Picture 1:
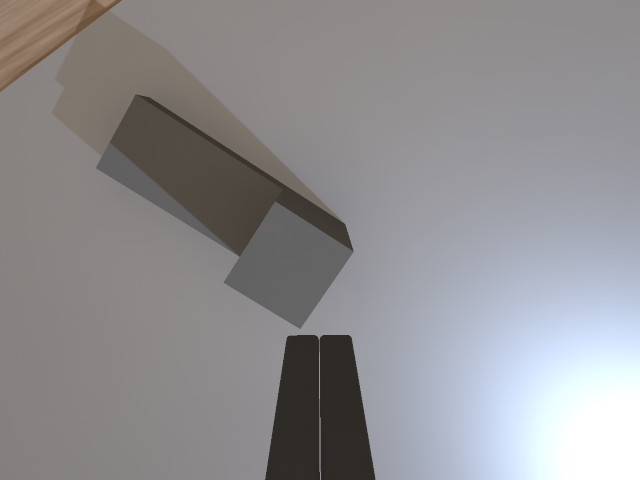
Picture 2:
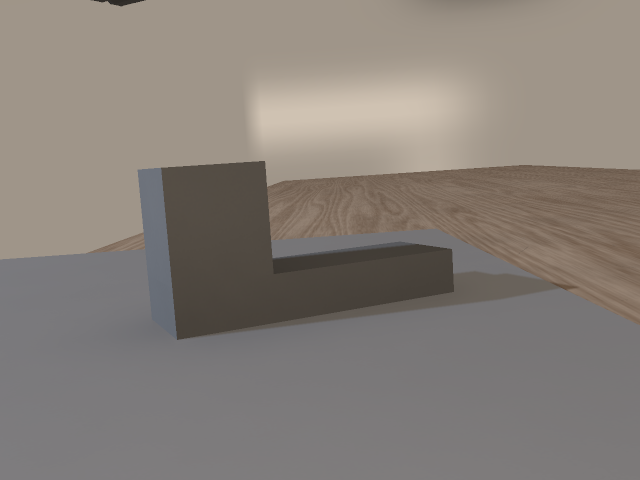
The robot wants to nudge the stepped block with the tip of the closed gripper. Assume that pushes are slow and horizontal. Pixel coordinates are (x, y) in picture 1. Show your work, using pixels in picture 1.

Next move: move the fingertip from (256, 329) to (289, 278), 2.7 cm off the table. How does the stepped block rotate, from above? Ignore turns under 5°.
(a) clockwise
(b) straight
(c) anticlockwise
Center of mass: (252, 220)
Looking along the push, its line passes 2.4 cm right of the center of mass.
Pushing on the right turns it counterclockwise.
Answer: c
